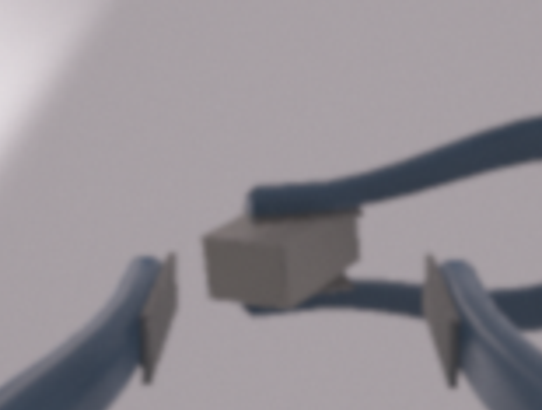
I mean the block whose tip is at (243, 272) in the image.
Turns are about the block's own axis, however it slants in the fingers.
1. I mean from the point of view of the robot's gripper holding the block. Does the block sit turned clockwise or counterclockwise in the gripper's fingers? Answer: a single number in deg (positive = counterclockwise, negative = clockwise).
-14
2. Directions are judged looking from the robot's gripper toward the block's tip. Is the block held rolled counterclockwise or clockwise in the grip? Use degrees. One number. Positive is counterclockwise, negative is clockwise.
-14
